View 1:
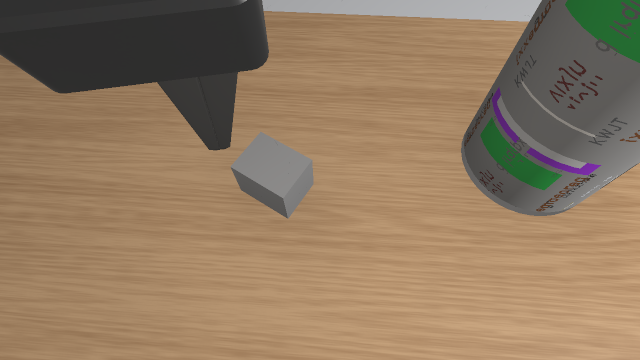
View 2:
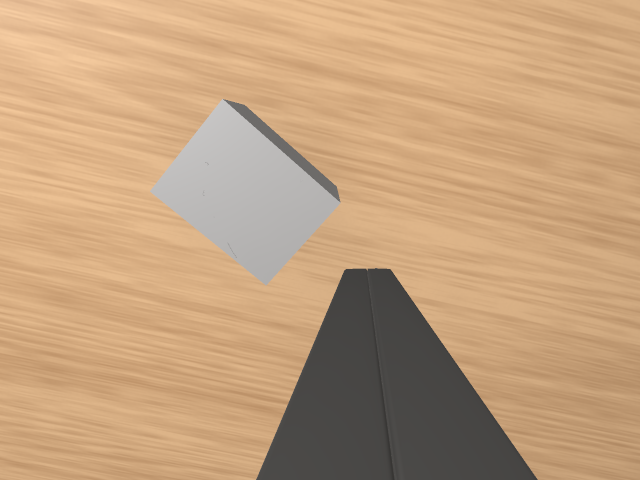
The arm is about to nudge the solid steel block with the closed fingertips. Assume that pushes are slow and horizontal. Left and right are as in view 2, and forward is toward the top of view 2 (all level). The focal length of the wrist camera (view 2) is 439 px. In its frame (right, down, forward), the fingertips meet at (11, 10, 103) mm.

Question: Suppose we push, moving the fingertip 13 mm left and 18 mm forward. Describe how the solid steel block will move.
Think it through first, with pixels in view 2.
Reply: The push goes from (366, 281) to (312, 205).
In view 2, it goes mostly up.
The center of mass is at (254, 188).
The push's line passes right of the center of mass.
Pushing up, right of the center of mass, turns it counterclockwise.
Answer: It slides, and turns counterclockwise by about 5° (seen from above).

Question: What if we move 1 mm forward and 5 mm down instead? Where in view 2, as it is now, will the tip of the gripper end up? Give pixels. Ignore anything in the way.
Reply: (364, 270)

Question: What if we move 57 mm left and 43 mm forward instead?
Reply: (99, 87)

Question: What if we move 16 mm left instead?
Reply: (296, 281)
